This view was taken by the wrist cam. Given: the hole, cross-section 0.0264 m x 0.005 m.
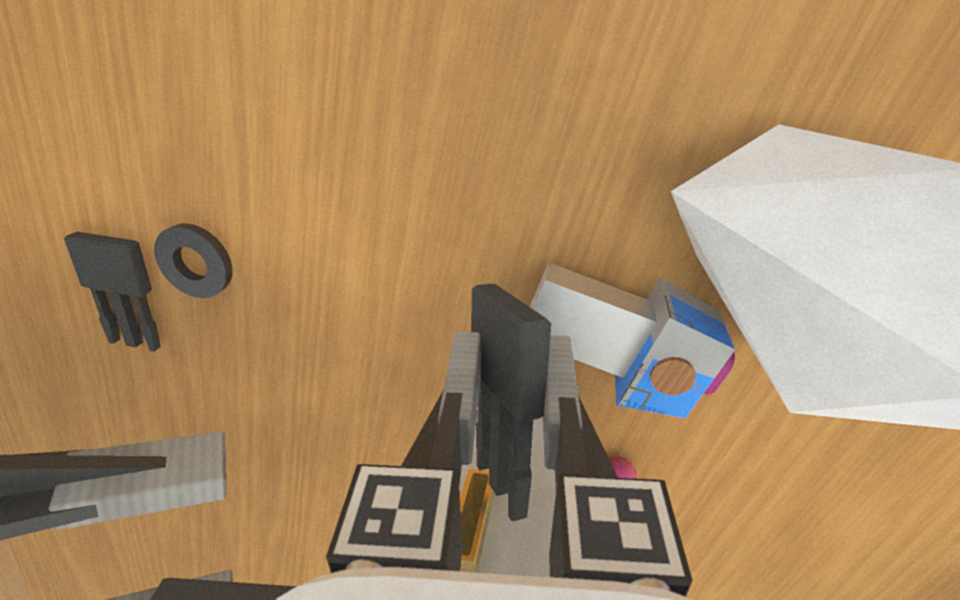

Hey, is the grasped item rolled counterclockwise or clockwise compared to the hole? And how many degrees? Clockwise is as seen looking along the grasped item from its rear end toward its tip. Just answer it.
34° counterclockwise

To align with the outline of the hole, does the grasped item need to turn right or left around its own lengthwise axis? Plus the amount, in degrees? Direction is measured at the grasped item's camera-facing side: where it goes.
34° left

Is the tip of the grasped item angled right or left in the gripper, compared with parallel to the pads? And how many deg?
1° left

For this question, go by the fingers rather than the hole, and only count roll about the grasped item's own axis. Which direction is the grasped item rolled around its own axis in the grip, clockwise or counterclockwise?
Counterclockwise

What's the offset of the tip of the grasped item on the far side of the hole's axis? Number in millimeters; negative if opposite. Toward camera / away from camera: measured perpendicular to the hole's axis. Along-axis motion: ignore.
-0.7

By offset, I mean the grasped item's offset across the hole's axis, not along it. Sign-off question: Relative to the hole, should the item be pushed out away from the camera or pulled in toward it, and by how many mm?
Out away from the camera, 0.7 mm

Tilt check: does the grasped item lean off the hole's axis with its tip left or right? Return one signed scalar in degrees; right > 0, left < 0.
-3

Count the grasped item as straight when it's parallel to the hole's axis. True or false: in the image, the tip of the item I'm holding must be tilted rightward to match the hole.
True

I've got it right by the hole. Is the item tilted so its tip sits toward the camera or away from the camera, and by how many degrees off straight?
Tip toward the camera, 10°

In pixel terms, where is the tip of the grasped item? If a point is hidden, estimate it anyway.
(500, 489)

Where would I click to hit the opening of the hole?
(471, 510)

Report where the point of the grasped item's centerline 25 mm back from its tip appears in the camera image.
(503, 404)

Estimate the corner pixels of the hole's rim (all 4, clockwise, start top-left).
(472, 472), (489, 474), (469, 556), (450, 553)

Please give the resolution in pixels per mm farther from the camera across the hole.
3.1

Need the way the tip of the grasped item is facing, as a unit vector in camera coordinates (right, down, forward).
[-0.02, 0.95, 0.31]

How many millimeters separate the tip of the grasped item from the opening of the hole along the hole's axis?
8.6 mm

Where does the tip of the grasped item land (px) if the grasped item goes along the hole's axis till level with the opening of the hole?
(500, 512)

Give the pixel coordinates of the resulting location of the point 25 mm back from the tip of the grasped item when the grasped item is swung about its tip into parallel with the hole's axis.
(499, 415)
